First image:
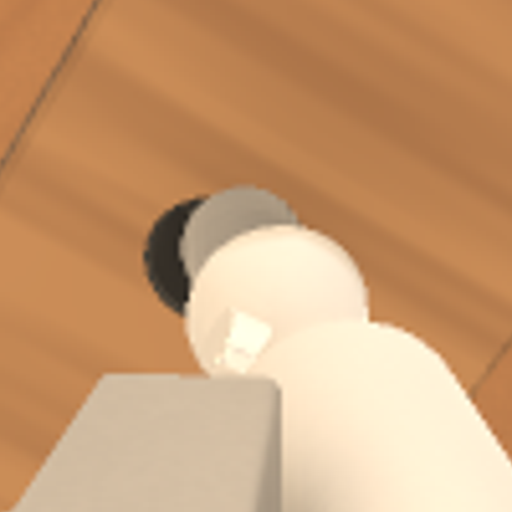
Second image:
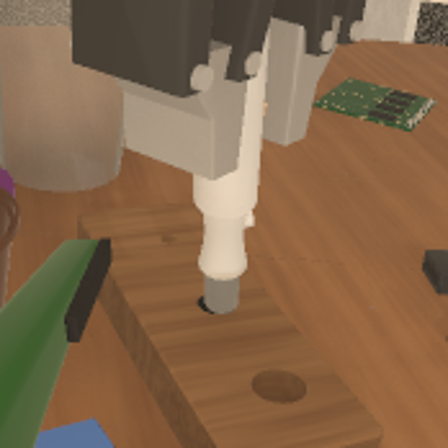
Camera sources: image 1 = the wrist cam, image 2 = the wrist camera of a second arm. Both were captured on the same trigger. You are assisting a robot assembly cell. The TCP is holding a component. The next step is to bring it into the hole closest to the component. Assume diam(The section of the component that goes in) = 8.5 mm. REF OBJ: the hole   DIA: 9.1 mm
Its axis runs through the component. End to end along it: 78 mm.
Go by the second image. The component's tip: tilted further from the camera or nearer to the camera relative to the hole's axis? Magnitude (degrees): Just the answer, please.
further, 15.9 deg
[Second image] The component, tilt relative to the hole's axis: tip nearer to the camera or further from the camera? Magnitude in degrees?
further, 15.9 deg
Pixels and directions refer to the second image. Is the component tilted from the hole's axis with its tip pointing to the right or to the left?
right
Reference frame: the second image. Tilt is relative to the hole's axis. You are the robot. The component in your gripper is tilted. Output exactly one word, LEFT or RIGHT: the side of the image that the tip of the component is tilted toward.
RIGHT
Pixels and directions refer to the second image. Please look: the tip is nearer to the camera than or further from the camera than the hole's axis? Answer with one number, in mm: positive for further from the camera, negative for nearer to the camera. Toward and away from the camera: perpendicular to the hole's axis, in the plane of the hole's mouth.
-3.4
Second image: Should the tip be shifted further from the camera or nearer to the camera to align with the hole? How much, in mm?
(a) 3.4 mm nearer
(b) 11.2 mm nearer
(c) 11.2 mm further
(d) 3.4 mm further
d
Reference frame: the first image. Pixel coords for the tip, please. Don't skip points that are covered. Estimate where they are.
[241, 243]
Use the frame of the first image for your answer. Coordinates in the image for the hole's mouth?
[214, 262]
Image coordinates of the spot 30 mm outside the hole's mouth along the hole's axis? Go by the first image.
[160, 472]
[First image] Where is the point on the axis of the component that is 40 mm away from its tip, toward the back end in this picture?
[363, 479]
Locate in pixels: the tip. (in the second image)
[221, 301]
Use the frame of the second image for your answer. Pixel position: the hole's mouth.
[216, 303]
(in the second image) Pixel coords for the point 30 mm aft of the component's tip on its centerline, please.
[224, 212]
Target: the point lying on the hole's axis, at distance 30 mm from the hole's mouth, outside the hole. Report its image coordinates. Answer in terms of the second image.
[229, 198]
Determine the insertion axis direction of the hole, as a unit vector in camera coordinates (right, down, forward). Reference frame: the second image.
[-0.14, 0.87, 0.47]
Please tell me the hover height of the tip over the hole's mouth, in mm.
2.9 mm
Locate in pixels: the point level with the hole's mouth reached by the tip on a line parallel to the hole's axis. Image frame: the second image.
[220, 311]
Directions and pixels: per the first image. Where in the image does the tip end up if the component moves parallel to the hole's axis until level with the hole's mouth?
[245, 227]
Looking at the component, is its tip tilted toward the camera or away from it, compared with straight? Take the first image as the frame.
away
